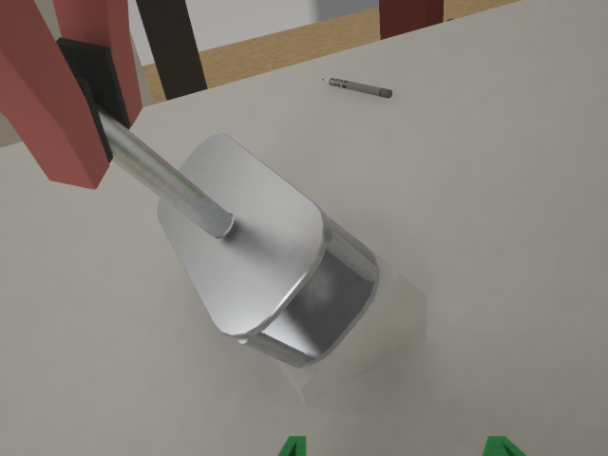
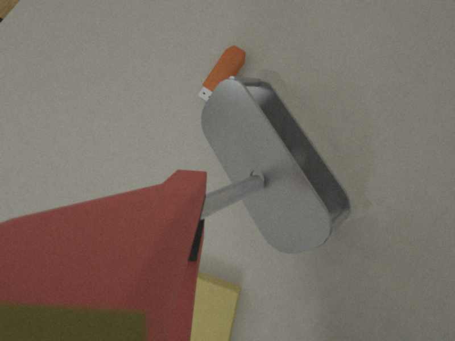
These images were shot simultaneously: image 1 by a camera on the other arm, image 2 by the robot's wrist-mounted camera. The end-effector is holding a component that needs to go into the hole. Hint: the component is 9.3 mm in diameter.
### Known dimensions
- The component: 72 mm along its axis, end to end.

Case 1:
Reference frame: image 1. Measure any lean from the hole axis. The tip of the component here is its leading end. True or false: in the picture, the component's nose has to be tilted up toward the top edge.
True
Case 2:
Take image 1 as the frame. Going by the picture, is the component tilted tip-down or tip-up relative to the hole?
tip-down
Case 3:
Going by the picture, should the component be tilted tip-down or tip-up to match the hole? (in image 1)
tip-up
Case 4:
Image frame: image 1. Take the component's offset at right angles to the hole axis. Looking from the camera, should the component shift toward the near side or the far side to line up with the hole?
Far side
